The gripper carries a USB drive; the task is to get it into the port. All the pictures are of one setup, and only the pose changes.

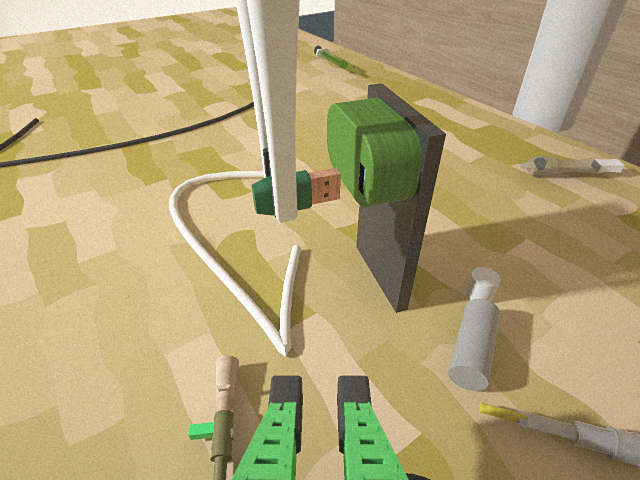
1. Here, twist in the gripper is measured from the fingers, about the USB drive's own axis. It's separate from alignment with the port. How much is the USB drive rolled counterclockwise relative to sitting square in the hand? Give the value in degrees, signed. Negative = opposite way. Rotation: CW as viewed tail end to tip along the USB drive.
0
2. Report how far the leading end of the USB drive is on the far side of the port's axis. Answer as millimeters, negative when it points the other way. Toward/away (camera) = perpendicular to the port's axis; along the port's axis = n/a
0
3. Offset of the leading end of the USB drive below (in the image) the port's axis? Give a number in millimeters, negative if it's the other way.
0
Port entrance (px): x=361, y=179
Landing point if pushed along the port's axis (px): x=361, y=179

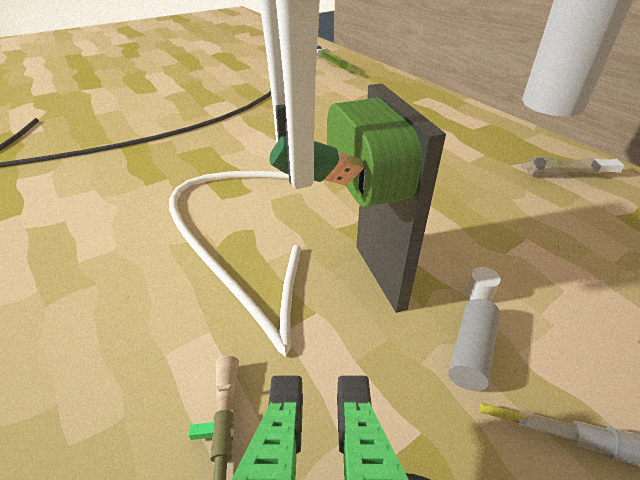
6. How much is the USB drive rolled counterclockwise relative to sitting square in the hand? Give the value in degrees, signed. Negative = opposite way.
-23
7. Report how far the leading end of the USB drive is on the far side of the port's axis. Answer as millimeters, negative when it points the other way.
-2
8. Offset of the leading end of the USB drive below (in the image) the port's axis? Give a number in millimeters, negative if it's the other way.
-3
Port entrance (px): x=361, y=179
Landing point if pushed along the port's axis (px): x=362, y=171

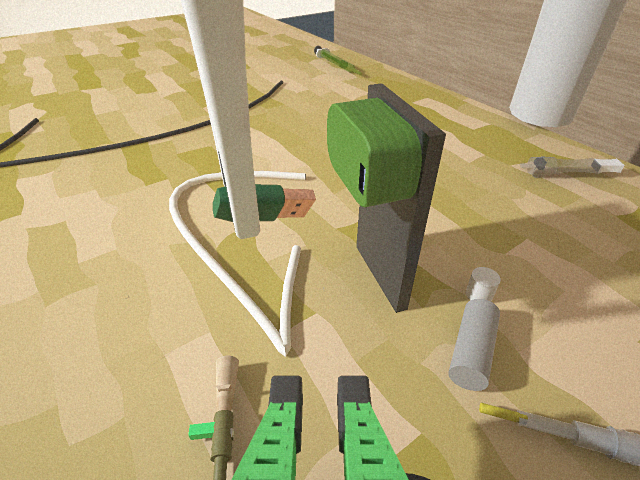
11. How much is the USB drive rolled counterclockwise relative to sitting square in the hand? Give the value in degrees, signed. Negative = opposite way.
-21
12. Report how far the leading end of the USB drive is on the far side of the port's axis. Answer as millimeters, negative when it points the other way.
-9
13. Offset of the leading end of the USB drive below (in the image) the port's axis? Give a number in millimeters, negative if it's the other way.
5
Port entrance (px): x=361, y=179
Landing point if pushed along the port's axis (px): x=372, y=191

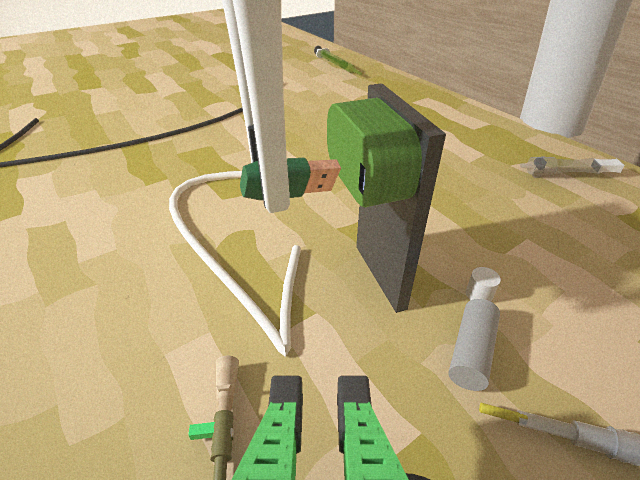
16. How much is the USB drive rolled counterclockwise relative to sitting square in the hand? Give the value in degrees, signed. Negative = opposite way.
-21
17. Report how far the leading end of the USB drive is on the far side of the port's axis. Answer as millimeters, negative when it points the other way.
-11
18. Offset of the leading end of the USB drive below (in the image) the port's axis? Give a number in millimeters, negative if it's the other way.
-3
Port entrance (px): x=361, y=179
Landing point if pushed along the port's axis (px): x=370, y=168

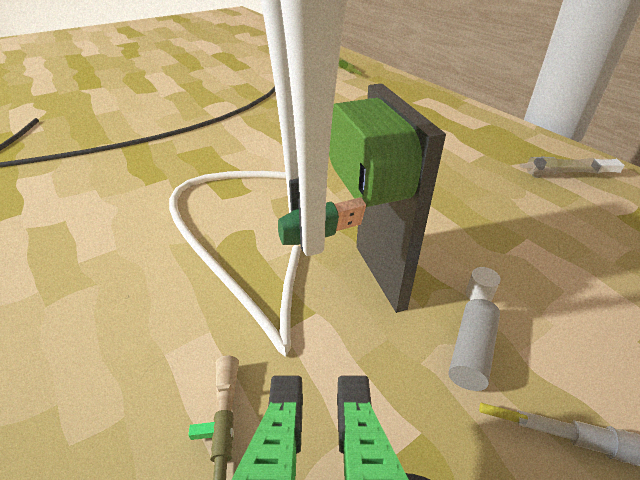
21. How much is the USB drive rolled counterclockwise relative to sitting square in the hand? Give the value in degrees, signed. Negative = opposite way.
-14
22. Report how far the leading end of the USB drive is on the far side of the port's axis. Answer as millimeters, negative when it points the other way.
-2
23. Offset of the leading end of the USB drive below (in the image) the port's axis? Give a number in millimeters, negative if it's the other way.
12
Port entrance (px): x=361, y=179
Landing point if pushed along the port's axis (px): x=369, y=209

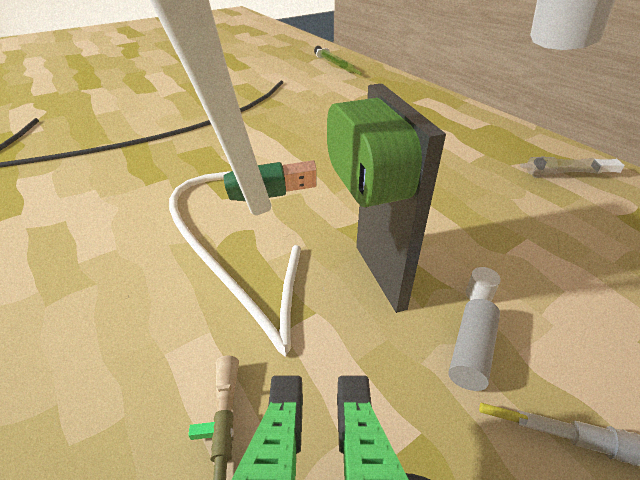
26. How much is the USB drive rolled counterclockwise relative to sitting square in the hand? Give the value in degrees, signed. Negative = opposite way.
-22
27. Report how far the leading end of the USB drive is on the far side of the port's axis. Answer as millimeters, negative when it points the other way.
-3
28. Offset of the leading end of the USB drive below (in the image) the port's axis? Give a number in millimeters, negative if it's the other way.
-5
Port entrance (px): x=361, y=179
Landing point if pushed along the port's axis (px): x=362, y=165

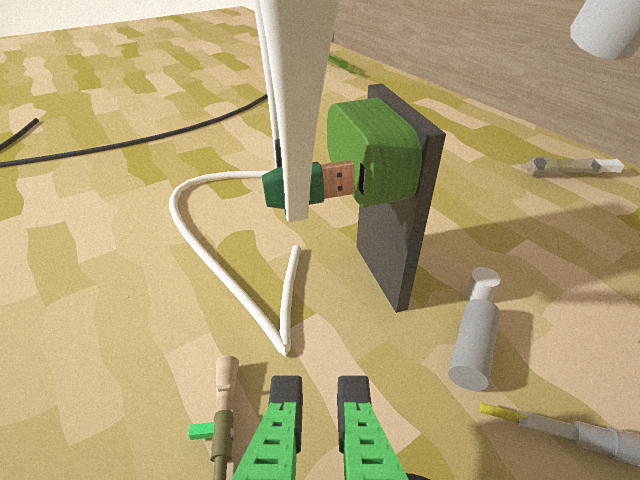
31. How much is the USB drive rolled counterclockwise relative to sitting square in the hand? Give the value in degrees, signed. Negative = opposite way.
30
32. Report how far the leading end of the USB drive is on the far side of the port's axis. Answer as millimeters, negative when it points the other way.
-8
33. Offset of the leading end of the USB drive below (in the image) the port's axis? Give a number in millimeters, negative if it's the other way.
-1
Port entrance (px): x=361, y=179
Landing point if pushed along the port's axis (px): x=368, y=174

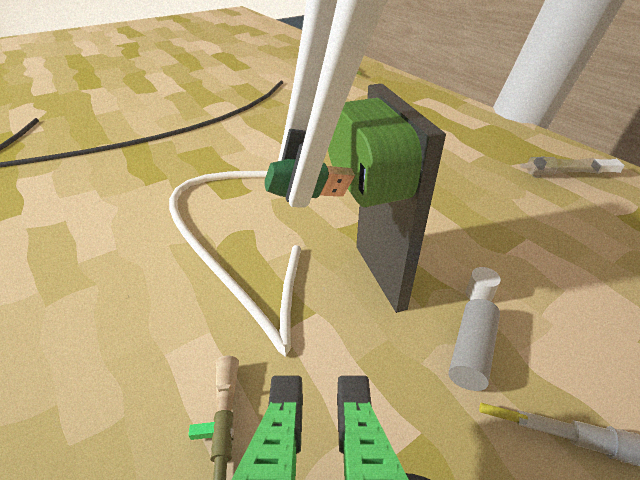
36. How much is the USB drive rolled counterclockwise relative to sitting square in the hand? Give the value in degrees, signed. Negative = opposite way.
-13
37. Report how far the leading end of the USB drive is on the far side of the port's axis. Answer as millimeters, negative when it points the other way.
4
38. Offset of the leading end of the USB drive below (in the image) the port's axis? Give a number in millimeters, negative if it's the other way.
0
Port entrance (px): x=361, y=179
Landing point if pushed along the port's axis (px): x=358, y=180
